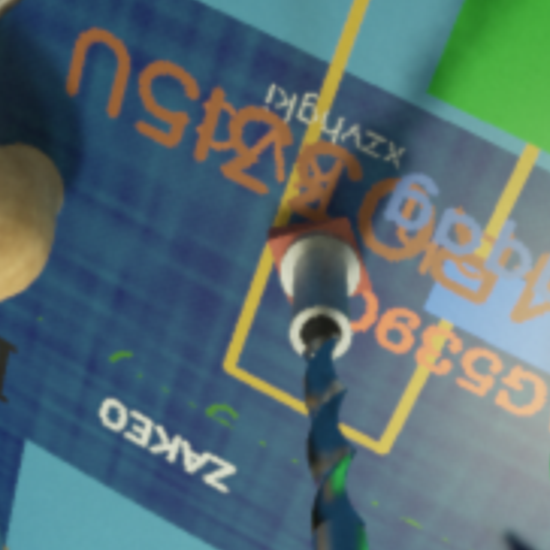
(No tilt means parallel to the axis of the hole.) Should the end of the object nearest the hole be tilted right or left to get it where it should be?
right
